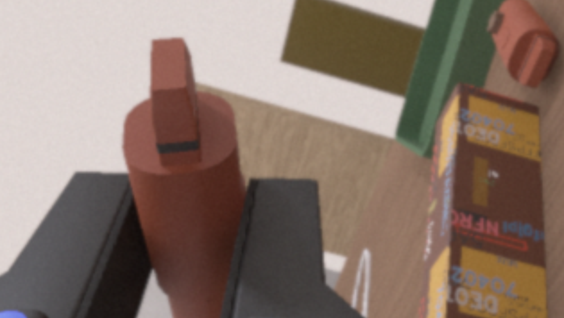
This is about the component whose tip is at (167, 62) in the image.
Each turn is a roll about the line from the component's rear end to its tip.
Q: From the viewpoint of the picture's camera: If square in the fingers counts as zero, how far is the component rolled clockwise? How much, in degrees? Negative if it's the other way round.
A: -13

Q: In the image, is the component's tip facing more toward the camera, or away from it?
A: toward
